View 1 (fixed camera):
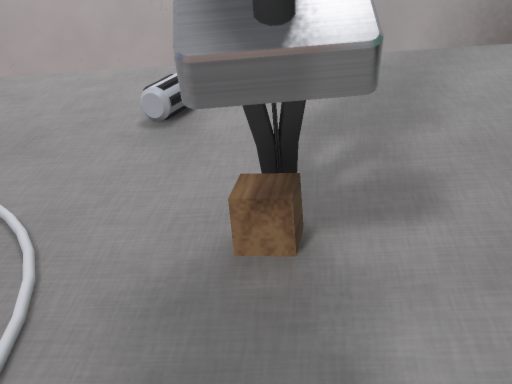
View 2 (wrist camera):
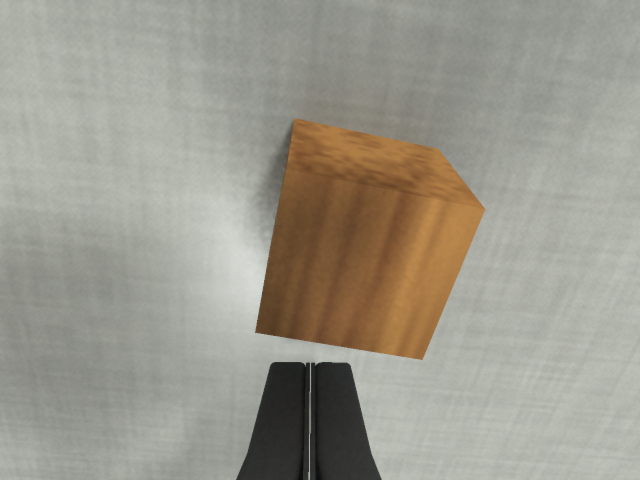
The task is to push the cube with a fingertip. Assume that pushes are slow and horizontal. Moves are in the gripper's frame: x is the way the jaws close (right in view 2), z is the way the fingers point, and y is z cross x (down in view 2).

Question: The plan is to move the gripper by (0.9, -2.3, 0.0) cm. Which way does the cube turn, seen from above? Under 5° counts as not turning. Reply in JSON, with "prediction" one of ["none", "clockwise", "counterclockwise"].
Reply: {"prediction": "counterclockwise"}

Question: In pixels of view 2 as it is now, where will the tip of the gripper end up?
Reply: (364, 295)

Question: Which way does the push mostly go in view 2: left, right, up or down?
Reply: up

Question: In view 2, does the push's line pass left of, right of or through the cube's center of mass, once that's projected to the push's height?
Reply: Right of it

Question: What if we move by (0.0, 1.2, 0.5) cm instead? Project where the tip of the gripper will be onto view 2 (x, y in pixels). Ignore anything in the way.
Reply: (309, 414)

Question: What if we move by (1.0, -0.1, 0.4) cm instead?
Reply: (359, 374)

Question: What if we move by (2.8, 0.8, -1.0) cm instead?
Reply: (456, 466)
